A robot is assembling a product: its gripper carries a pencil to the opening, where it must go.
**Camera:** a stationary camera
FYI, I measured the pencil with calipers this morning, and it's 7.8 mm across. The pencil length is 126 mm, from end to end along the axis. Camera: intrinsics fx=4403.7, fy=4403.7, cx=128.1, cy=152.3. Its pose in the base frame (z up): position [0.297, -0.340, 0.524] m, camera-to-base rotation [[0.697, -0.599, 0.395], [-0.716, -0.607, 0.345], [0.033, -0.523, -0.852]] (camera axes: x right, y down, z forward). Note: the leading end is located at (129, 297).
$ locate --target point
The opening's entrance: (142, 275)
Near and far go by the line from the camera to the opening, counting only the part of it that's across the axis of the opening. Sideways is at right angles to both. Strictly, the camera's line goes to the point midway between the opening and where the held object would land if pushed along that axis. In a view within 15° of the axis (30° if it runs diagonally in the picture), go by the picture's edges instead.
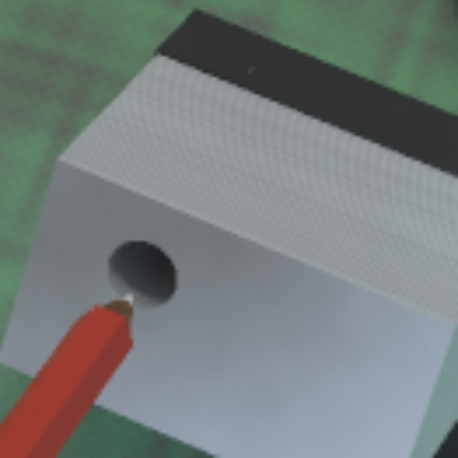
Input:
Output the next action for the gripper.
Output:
Tilt the pencil's rear end 3° left, pivoting on its leading end. Move the pencil 0.7 mm left and 2.7 mm away from the camera. Then push it straight in.

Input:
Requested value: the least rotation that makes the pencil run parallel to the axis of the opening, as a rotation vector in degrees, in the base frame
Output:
[-2, 0, -2]

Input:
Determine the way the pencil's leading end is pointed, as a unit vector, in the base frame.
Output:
[0.79, 0.32, -0.52]

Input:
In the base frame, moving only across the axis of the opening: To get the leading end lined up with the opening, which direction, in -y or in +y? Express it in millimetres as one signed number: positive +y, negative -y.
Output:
1.1
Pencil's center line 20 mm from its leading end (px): (79, 368)
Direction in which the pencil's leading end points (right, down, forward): [0.30, -0.40, 0.87]
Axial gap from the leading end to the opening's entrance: 10.6 mm
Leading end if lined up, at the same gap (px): (113, 308)
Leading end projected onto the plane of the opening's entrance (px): (158, 264)
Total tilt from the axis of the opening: 3°
